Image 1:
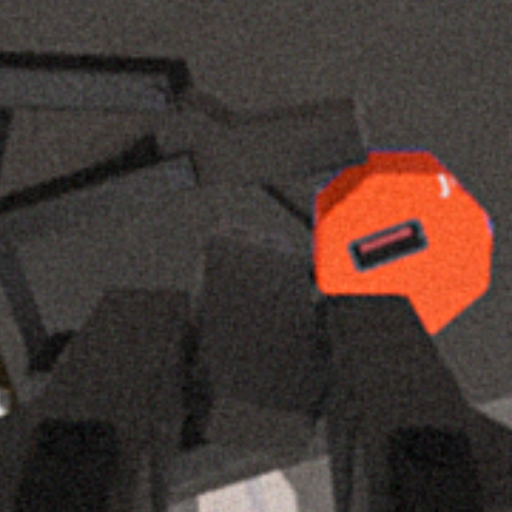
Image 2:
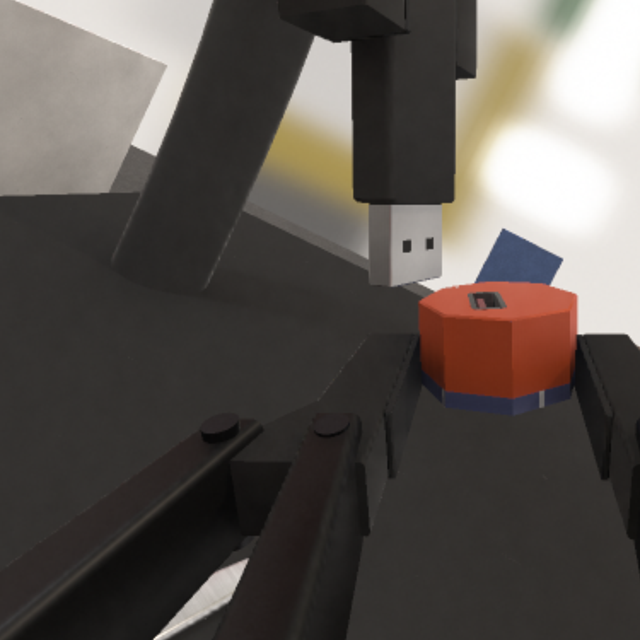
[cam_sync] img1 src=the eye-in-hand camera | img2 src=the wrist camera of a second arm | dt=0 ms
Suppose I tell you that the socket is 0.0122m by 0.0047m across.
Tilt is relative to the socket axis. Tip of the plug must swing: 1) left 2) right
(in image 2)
2
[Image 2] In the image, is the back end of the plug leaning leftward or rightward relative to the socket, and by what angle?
Rightward, 2°
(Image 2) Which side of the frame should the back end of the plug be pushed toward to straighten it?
Left
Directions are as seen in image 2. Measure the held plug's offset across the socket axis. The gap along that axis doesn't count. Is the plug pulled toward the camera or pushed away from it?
pulled
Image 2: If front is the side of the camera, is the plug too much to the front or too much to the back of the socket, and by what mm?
Too much to the front, 21.3 mm.
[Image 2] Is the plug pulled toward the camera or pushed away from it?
pulled
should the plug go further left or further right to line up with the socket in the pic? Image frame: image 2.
further right
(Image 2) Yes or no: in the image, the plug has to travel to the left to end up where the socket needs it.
No
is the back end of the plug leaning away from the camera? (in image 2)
yes
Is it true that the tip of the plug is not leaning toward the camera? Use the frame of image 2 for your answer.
No
